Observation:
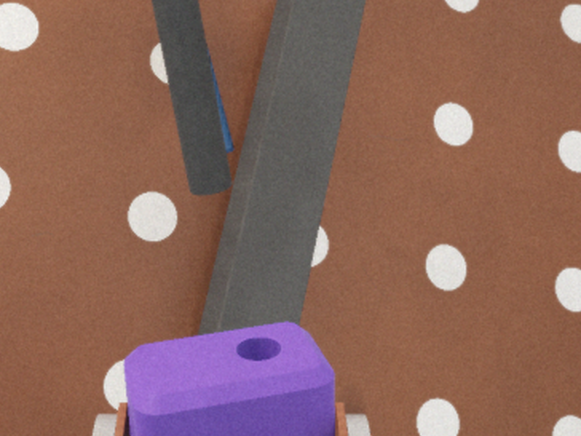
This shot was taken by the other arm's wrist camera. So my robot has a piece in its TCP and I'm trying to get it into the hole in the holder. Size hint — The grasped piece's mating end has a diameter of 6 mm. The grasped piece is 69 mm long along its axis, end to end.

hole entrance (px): (258, 348)
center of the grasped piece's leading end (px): (211, 187)
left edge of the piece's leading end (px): (189, 190)
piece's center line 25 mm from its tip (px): (176, 8)
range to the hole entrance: 14.4 cm
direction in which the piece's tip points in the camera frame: [0.17, 0.93, 0.33]
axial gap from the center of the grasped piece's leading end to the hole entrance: 29.5 mm
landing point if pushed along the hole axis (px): (222, 372)
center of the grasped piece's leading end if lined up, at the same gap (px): (250, 169)
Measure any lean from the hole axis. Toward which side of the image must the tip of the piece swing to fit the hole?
Left
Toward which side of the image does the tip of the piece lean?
Right
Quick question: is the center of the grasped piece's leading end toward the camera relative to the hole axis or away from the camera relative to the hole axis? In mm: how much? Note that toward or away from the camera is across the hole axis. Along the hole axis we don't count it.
toward, 6.5 mm
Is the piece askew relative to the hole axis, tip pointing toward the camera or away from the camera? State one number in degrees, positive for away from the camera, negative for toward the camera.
0
